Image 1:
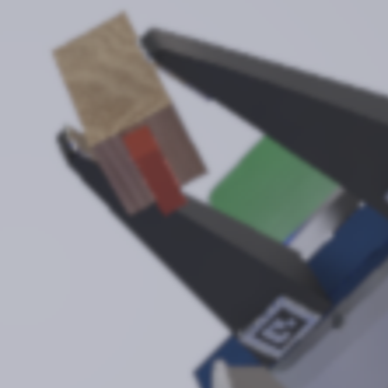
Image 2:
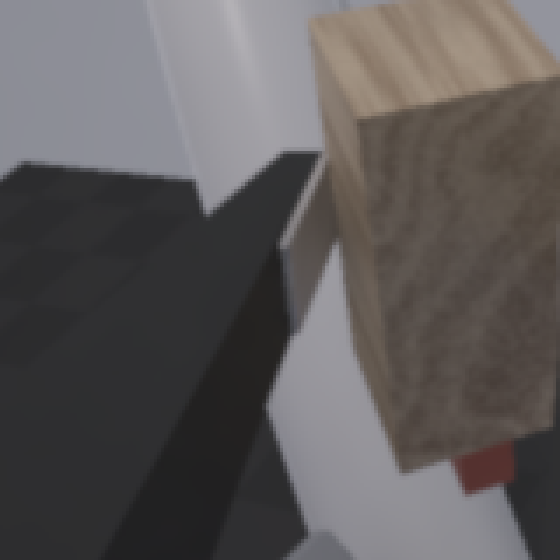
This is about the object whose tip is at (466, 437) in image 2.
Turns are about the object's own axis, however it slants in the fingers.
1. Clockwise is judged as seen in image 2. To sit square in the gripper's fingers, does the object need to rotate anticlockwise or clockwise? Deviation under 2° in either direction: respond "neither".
Clockwise
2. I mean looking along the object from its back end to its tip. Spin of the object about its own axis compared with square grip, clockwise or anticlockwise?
Anticlockwise
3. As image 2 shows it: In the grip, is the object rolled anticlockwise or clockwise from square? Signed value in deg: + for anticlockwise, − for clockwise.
+24
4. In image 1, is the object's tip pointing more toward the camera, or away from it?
Toward
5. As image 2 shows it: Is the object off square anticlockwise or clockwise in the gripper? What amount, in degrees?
24° anticlockwise
